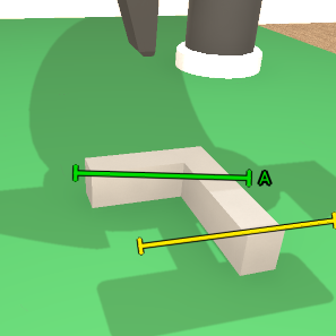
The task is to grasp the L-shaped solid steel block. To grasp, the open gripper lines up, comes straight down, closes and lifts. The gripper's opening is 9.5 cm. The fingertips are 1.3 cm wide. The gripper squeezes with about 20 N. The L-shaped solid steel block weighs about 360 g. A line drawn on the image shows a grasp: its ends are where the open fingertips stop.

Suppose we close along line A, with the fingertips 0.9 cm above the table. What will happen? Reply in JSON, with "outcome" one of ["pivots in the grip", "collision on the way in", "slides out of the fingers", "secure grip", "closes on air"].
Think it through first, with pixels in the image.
Open fingertips: [75, 172] and [249, 178]
Way in: clear.
The fingers overlap it by 1.1 cm from their tips.
Width at the pads: 6.9 cm
Once gripped, the pads press on it about 10° from head-on.
Weight: about 360 g
Center of mass: [185, 192], 2.4 cm horizontally from the middle of where it's gripped
The pads can hold that.
Answer: {"outcome": "secure grip"}
